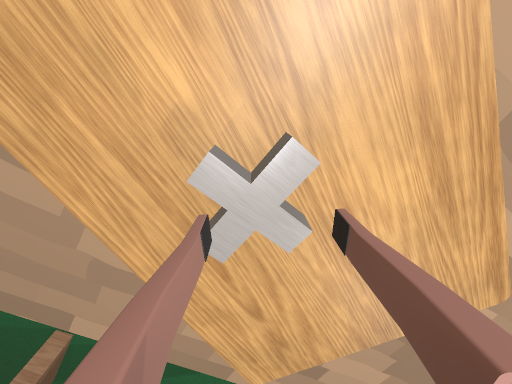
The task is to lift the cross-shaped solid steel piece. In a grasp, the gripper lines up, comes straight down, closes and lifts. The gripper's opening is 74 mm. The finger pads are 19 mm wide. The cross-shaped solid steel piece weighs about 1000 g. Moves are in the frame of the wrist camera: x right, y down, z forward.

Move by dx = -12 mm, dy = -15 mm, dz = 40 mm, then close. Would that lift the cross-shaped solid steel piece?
Yes

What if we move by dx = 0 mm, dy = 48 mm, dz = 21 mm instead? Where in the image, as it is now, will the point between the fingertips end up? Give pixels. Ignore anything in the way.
[269, 288]

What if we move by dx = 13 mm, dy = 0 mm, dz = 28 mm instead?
[286, 219]
